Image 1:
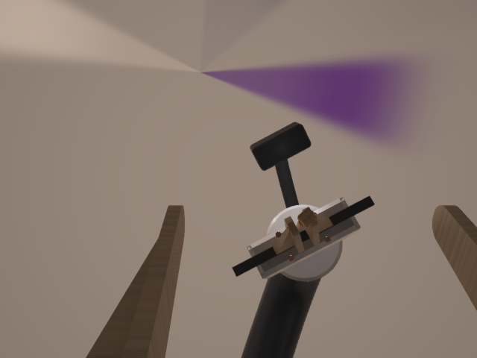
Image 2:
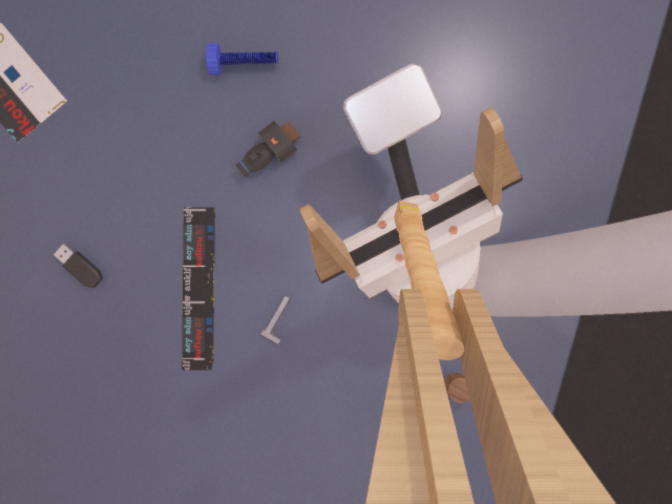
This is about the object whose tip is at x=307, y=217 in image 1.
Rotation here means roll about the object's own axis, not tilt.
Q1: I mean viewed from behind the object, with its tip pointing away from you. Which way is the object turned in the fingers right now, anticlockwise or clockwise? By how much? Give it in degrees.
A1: clockwise, 13.9 deg
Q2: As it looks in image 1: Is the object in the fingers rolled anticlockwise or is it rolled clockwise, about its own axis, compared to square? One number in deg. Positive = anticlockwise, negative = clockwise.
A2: 13.9
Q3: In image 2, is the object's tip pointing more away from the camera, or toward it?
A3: away
